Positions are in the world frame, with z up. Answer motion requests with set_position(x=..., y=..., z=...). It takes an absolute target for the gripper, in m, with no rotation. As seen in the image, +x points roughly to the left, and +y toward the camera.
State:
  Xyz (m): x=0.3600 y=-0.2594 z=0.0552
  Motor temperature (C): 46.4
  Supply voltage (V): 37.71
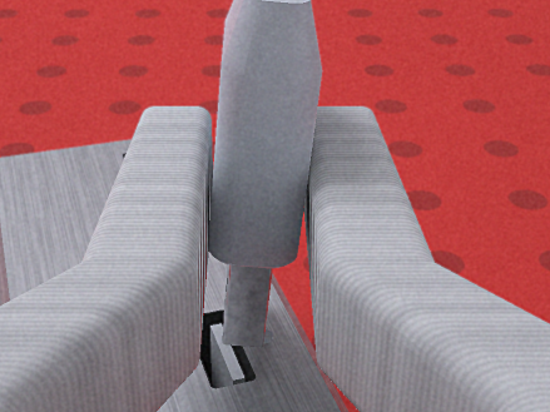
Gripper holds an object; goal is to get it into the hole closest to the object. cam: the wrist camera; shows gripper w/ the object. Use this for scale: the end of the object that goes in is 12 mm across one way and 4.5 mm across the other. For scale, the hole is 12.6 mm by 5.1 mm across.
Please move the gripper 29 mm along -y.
set_position(x=0.3600, y=-0.2884, z=0.0552)

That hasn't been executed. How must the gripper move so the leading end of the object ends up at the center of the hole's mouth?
set_position(x=0.3625, y=-0.2566, z=0.0524)
